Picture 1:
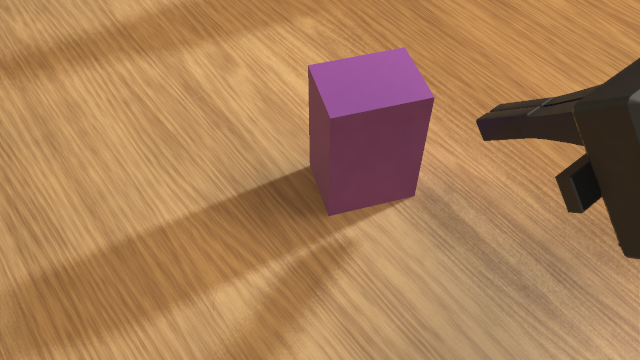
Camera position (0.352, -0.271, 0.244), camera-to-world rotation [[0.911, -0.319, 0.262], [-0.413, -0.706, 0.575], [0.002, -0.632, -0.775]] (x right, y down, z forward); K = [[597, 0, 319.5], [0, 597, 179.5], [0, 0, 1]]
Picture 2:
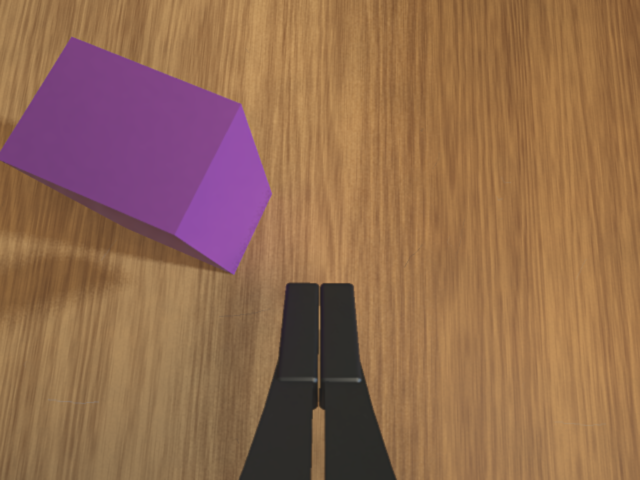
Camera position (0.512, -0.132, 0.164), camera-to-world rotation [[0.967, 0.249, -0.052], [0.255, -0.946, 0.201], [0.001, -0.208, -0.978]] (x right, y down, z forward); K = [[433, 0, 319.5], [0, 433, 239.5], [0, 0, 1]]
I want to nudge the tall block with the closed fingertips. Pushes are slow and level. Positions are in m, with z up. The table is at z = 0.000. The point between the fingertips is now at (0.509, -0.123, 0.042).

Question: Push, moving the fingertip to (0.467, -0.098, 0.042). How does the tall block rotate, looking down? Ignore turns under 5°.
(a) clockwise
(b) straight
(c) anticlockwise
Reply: c

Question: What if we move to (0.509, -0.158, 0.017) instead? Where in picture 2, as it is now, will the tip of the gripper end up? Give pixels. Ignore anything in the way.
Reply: (291, 410)

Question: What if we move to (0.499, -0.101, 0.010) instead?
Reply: (308, 239)

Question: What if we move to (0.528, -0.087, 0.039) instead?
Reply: (409, 198)

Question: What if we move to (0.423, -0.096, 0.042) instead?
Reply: (66, 137)

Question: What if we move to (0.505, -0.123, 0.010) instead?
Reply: (308, 301)

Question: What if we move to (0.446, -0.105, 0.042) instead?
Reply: (125, 184)
